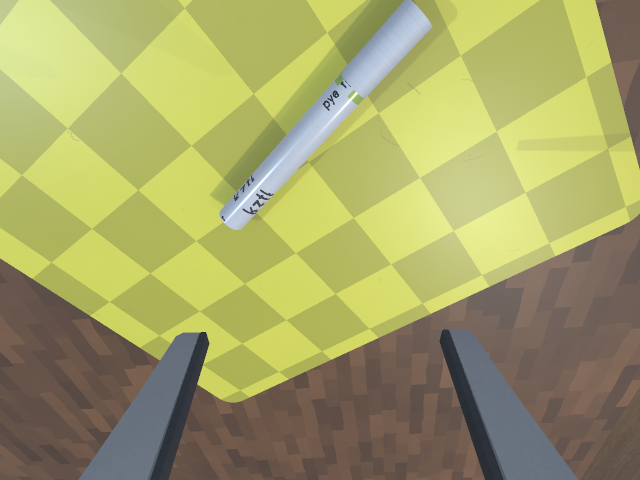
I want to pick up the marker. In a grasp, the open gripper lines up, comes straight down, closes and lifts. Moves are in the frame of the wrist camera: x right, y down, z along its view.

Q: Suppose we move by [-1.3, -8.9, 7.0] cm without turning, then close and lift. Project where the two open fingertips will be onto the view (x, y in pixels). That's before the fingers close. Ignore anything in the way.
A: [226, 99] and [361, 97]

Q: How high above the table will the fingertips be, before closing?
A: 1.9 cm

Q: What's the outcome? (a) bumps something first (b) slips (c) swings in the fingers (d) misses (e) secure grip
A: d

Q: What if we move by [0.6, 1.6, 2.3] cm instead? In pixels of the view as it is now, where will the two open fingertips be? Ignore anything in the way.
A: [247, 367] and [435, 365]

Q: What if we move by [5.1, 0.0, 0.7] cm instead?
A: [395, 331] and [614, 328]

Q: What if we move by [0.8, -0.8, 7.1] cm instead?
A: [272, 277] and [406, 276]
